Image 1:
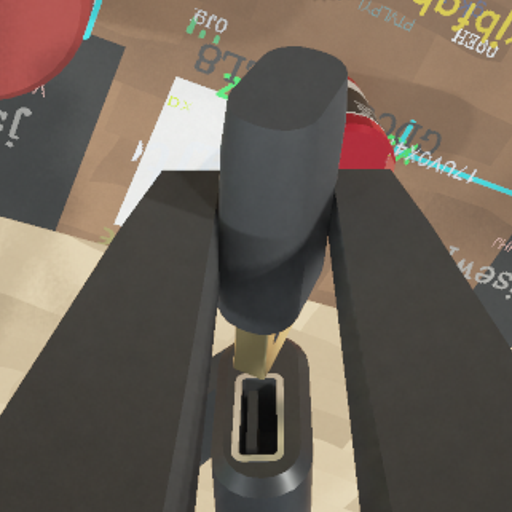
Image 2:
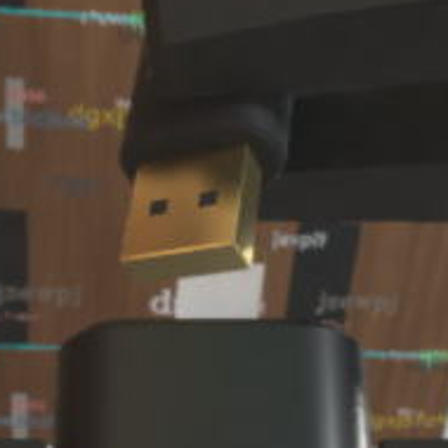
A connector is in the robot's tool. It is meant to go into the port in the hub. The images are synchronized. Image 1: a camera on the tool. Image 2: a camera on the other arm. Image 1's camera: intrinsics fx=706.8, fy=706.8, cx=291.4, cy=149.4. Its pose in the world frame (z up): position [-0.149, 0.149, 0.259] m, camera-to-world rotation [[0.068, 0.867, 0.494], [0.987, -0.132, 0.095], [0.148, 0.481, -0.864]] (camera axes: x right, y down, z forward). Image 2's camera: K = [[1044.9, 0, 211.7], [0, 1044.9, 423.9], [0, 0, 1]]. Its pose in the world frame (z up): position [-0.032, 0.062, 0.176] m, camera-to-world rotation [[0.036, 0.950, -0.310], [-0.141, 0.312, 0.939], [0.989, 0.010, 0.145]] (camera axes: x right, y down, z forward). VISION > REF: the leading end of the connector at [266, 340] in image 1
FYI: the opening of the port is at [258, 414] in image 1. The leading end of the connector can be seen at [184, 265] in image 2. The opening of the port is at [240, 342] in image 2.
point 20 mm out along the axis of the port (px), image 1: [256, 306]
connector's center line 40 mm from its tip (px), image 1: [288, 101]
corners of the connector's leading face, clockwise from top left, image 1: [269, 304], [298, 315], [263, 381], [232, 368]
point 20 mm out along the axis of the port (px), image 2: [235, 161]
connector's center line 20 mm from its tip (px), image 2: [209, 107]
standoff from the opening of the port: 9 mm
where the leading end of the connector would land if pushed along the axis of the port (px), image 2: [185, 348]
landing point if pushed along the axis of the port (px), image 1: [267, 385]
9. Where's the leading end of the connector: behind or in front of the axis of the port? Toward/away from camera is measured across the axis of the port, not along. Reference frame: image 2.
behind
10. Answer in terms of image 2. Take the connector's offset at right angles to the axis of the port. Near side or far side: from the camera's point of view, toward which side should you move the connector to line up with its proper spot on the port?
Near side
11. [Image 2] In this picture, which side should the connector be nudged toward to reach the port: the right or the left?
It should be nudged toward the right.
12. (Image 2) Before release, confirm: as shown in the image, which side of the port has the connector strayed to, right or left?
Left
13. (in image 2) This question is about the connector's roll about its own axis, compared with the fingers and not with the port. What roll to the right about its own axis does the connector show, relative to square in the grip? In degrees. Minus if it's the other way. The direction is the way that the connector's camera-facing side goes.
-24
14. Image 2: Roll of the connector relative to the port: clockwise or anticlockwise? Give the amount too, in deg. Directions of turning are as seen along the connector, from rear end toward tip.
clockwise, 23°
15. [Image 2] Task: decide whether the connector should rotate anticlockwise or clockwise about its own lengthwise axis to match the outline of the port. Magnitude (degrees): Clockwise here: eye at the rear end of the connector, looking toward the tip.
anticlockwise, 23°
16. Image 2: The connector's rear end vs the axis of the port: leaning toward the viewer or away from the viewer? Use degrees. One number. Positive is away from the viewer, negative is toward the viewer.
4
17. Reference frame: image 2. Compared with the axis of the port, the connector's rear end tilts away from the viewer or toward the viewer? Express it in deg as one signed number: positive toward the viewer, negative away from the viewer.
-4
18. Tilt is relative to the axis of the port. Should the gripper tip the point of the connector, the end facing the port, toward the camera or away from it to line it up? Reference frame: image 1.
Toward the camera
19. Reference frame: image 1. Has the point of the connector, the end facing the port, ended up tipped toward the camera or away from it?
Away from it
